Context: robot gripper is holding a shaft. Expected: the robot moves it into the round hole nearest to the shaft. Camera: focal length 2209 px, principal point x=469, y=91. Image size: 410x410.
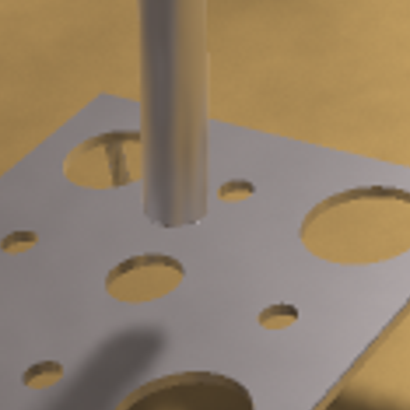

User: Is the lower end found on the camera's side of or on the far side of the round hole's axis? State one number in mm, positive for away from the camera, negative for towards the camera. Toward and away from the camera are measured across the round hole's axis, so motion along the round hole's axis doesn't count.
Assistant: -8.3
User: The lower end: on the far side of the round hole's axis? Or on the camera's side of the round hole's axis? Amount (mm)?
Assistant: camera's side, 8.3 mm
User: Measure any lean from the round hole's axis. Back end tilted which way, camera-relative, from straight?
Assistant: Away from the camera.
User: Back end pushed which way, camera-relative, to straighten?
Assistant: Toward the camera.
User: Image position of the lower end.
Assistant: x=176, y=214
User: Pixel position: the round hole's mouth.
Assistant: x=144, y=278
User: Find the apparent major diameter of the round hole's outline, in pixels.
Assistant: 80 px
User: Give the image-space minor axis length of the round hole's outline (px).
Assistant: 46 px
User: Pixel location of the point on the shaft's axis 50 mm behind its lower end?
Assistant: x=172, y=21
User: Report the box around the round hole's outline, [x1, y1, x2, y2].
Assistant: [104, 254, 183, 302]
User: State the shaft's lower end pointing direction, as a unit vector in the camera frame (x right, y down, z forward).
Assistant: [-0.04, 0.88, 0.46]
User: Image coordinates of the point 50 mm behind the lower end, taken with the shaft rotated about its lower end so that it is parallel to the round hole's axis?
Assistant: x=138, y=31
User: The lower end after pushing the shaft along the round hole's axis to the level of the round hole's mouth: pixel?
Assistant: x=191, y=288
